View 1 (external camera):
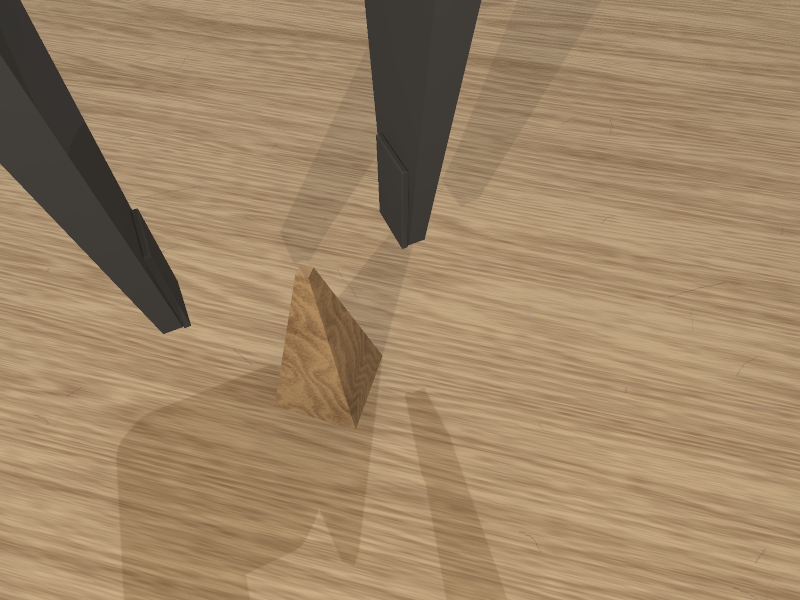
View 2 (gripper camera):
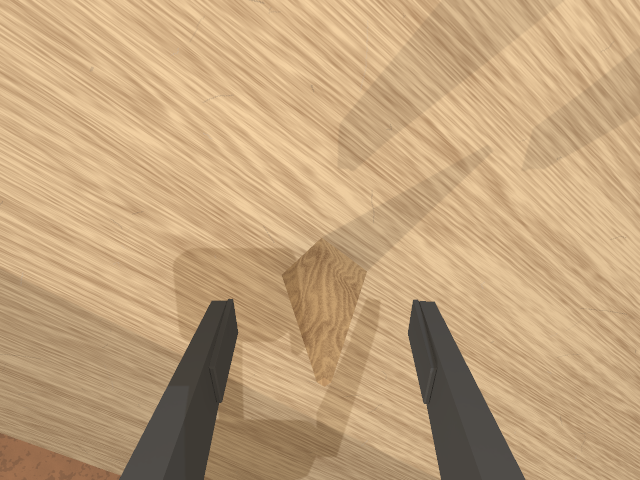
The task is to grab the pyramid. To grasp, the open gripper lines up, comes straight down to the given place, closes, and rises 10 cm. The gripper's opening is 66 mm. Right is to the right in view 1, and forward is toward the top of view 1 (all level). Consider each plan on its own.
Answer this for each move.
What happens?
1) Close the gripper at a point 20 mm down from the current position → It slips out as the fingers close.
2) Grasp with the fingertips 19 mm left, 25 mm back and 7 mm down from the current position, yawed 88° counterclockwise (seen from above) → The fingers miss it, and close on air.
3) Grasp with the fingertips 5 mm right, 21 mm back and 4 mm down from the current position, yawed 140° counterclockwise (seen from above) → It's held firmly, and lifts cleanly.
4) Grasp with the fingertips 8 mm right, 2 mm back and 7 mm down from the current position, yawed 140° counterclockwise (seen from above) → It's held firmly, and lifts cleanly.
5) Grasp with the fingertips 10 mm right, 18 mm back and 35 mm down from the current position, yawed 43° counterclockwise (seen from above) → It's held firmly, and lifts cleanly.
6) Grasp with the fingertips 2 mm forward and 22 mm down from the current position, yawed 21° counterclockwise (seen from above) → It slips out as the fingers close.
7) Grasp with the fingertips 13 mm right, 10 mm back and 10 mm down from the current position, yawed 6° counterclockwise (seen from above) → It's held firmly, and lifts cleanly.
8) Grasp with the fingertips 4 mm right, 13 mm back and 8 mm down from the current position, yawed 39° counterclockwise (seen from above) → It's held firmly, and lifts cleanly.
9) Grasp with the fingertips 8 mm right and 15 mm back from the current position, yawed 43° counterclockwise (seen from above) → It's held firmly, and lifts cleanly.
